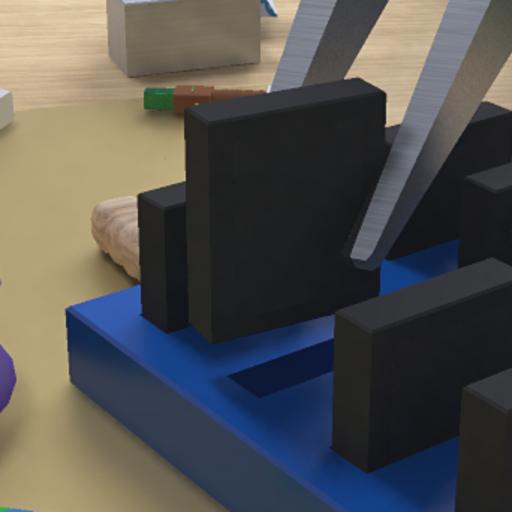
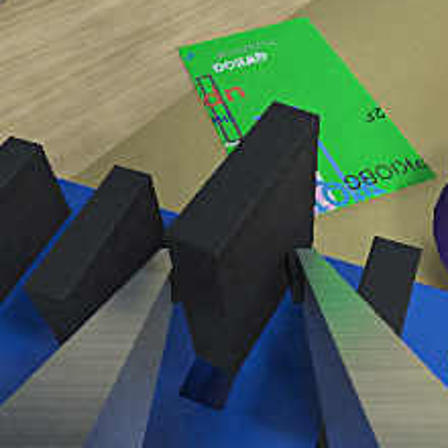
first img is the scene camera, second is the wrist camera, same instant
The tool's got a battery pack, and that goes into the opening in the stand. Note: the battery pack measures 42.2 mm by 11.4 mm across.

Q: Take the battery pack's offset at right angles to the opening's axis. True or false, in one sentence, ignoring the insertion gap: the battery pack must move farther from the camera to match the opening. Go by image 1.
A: False, it must not move farther from the camera.

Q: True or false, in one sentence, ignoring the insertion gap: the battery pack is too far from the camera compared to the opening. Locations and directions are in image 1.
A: True, it is too far from the camera.

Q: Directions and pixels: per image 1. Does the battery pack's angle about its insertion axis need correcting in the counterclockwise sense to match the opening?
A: Yes.

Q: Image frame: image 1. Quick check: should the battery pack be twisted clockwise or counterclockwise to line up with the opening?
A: counterclockwise

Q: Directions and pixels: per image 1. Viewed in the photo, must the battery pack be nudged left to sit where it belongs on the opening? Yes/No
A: No

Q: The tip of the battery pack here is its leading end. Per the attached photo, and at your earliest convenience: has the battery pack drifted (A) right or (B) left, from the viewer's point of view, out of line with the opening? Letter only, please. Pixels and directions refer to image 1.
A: B

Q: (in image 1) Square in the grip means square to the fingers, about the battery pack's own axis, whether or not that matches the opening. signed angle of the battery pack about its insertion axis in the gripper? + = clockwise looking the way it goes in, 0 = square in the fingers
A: +31°
